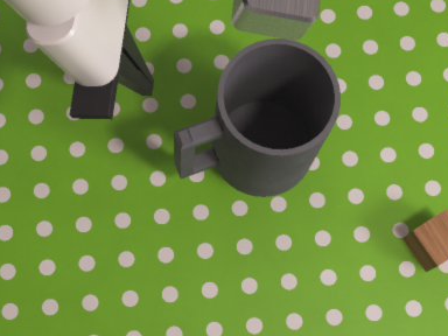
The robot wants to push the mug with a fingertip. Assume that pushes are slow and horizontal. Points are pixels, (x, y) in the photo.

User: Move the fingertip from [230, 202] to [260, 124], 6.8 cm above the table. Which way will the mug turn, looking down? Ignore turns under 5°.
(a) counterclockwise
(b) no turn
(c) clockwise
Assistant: b
